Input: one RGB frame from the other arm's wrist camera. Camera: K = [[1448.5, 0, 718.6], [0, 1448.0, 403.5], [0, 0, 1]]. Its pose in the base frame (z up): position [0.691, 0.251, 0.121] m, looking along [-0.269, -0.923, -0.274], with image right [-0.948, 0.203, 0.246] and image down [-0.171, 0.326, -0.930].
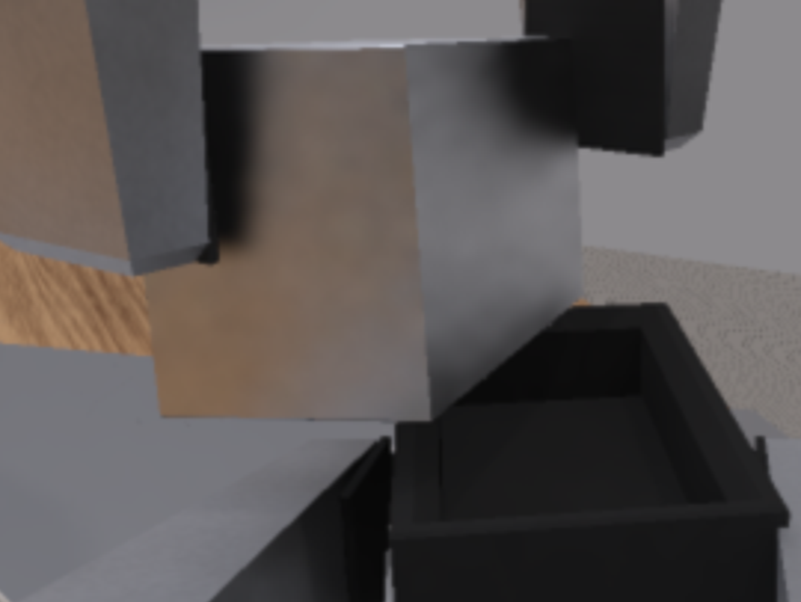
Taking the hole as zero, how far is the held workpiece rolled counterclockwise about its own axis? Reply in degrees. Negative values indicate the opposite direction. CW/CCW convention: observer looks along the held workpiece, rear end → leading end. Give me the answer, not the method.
-18

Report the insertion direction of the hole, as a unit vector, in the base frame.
[-0.24, 0.00, -0.97]

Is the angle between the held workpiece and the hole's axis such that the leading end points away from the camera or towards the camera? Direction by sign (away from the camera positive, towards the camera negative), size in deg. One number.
-5

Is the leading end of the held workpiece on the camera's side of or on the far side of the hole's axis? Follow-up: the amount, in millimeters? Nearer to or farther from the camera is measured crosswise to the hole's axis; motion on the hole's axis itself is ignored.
far side, 3.2 mm

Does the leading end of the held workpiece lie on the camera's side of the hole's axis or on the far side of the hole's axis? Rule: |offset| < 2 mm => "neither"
far side

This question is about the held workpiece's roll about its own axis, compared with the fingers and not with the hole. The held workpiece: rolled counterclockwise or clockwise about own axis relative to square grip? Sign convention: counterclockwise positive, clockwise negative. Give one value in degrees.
26

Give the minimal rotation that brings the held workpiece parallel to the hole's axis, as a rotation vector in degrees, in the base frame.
[-5, 0, 1]

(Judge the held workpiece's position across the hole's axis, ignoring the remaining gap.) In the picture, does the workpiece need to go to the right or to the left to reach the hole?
It needs to go to the right.

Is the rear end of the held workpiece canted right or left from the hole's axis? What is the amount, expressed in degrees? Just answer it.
left, 1°

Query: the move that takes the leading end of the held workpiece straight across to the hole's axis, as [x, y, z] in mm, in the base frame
[-13.5, 3.7, 3.4]

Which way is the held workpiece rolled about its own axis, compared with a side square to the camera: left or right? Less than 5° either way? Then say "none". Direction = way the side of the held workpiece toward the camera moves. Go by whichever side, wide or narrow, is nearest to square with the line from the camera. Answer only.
left

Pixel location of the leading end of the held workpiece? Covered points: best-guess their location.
[408, 347]

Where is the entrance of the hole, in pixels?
[559, 391]

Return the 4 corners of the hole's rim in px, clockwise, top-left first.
[435, 320], [640, 311], [733, 491], [439, 511]

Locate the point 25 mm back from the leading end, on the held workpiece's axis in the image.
[389, 79]

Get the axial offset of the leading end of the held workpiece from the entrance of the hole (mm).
4.2 mm

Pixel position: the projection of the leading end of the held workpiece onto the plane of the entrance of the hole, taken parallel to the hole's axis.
[411, 388]

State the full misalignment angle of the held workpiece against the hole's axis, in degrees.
5°
